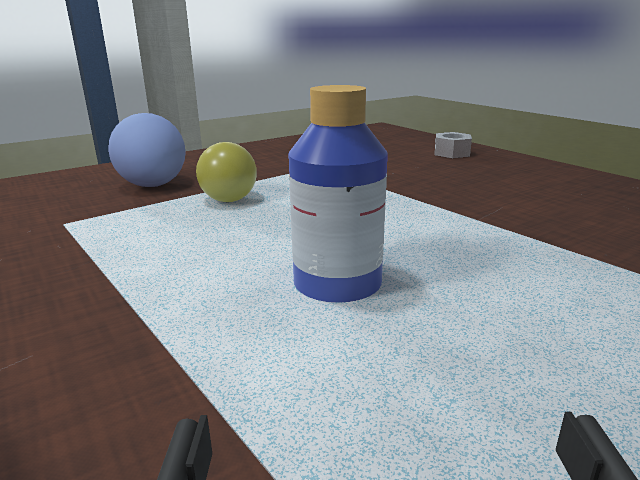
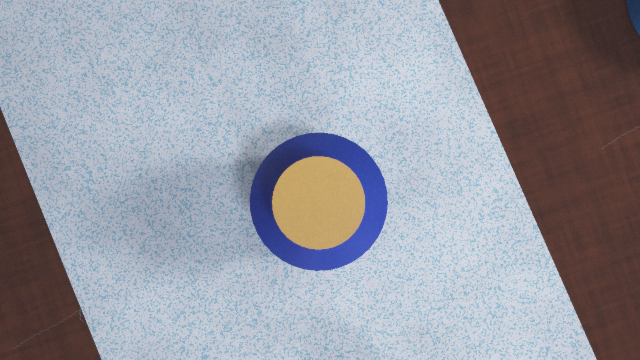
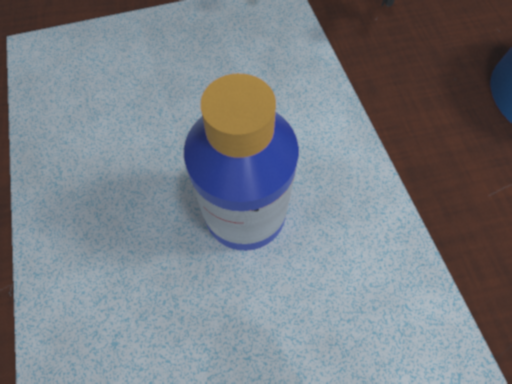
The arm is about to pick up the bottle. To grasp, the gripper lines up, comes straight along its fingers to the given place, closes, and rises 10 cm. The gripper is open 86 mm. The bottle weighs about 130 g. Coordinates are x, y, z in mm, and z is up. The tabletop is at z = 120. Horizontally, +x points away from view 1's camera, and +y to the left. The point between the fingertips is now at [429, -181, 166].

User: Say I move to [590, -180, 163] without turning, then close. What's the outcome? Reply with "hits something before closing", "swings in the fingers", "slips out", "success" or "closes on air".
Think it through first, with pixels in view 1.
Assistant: Open fingertips: [267, 213] and [424, 211]
Their height above the table: 43 mm
Way in: clear.
The fingers overlap it by 24 mm from their tips.
Width at the pads: 51 mm
Once gripped, the pads press on it about 5° from head-on.
Weight: about 130 g
Center of mass: [337, 206]
The pads can hold that.
Answer: success
